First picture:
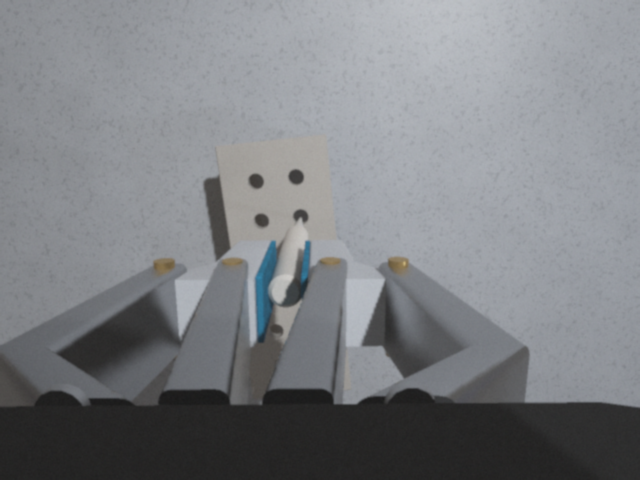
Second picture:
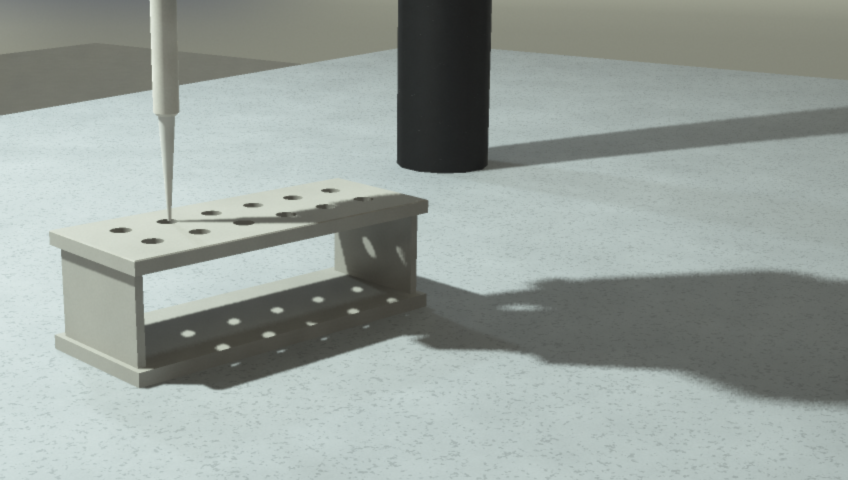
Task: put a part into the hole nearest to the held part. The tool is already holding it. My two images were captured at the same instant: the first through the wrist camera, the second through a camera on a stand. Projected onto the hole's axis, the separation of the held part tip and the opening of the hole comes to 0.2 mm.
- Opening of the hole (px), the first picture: (300, 217)
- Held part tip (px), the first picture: (300, 218)
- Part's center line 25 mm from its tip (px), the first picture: (298, 229)
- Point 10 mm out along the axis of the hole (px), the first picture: (299, 221)
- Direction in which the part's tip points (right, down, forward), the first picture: [0.00, -0.23, 0.97]
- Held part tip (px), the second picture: (169, 220)
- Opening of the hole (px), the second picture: (167, 221)
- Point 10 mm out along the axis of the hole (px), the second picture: (166, 192)
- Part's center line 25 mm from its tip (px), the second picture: (167, 148)
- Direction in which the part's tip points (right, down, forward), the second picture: [-0.02, 0.97, 0.25]
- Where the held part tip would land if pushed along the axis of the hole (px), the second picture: (169, 221)
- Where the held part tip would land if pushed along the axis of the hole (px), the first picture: (300, 218)

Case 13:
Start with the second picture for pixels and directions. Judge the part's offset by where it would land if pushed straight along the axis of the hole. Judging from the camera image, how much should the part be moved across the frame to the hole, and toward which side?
1 mm toward the left

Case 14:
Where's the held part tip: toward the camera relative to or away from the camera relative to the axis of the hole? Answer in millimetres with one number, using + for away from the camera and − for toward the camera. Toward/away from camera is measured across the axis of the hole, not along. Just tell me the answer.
0

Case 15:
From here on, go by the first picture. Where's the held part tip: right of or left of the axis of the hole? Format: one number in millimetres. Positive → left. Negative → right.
0
